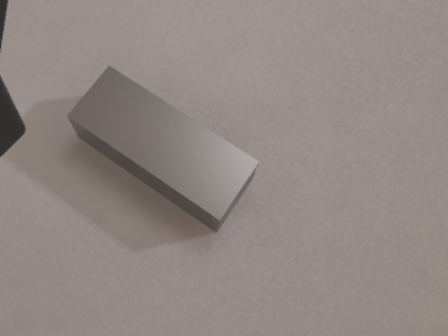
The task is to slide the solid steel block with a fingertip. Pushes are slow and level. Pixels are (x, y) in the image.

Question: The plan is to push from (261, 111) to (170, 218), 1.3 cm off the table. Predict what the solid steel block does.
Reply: It slides, and turns clockwise by about 60° (seen from above).
